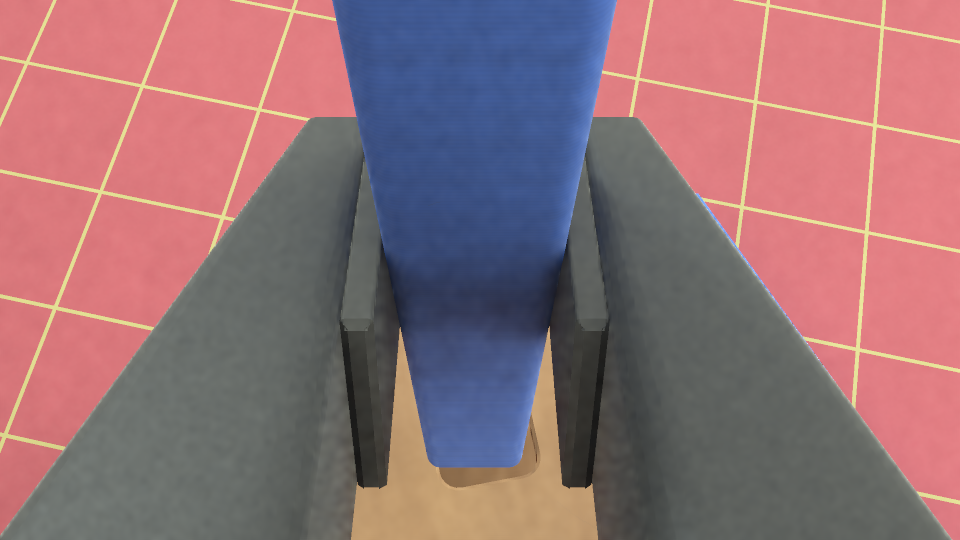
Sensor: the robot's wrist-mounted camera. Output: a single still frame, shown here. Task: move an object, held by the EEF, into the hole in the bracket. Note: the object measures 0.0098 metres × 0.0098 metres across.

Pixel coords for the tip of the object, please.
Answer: (474,420)
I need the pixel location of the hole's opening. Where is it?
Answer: (482,432)
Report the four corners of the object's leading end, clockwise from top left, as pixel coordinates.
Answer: (428,374), (520,374), (522,467), (426,467)
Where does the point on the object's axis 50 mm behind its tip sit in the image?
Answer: (474,223)
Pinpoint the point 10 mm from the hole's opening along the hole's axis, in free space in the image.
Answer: (485,410)
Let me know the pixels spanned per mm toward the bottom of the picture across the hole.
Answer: 8.6
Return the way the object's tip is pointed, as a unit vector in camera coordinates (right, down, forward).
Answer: [0.00, 0.37, 0.93]
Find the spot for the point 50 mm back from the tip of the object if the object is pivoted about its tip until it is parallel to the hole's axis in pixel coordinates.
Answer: (497,216)
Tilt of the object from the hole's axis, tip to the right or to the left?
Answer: right
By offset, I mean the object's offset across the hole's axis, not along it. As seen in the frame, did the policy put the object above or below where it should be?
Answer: Below
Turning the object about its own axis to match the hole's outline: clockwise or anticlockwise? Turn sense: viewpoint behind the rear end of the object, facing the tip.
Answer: anticlockwise
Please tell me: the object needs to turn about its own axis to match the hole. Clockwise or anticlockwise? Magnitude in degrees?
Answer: anticlockwise, 11 degrees
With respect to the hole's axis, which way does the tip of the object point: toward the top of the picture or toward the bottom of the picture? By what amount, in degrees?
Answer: up, 1 degree
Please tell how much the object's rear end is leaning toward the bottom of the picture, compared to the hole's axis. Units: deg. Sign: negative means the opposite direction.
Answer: 1
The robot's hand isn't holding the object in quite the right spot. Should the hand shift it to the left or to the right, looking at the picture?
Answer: It should shift it to the right.
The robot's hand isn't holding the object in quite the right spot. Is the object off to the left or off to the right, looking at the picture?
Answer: It's off to the left.
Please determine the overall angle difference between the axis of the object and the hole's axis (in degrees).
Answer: 2 degrees
